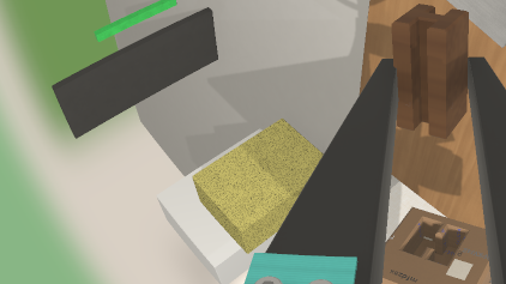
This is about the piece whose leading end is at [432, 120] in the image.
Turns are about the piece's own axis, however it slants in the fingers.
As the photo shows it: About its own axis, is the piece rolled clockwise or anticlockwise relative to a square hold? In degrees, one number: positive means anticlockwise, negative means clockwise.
-25
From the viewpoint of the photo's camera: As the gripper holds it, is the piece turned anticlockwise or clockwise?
clockwise
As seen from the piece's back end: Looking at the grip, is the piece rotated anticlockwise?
no
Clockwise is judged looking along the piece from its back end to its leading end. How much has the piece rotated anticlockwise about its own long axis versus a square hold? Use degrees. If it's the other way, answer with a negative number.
-25
